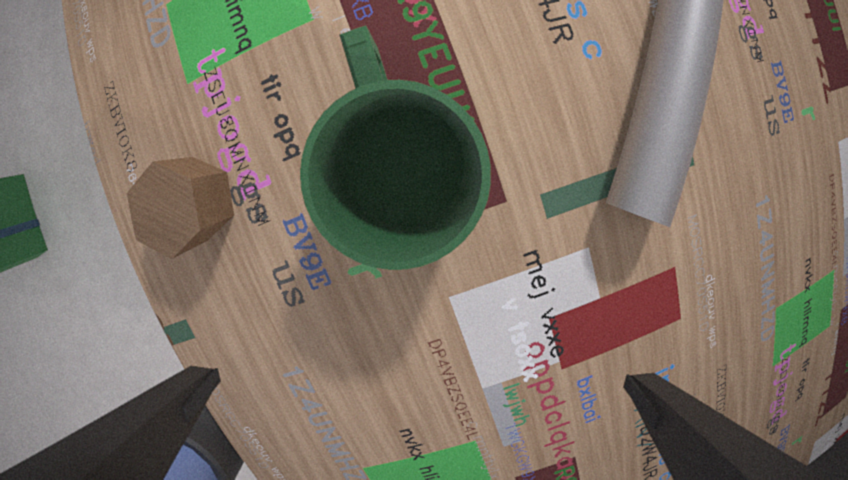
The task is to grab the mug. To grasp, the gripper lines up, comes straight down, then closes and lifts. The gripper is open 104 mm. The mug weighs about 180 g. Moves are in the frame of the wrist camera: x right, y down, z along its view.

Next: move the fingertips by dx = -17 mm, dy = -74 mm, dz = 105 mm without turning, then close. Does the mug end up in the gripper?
Yes

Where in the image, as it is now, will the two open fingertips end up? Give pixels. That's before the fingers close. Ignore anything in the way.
(285, 161) and (494, 162)

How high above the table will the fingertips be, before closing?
35 mm

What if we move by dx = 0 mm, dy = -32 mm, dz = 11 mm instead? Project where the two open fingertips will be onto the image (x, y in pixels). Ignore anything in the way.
(232, 250) and (612, 255)

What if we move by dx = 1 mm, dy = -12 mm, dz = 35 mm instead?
(268, 309) and (583, 313)

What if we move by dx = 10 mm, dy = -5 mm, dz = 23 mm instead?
(283, 338) and (621, 339)
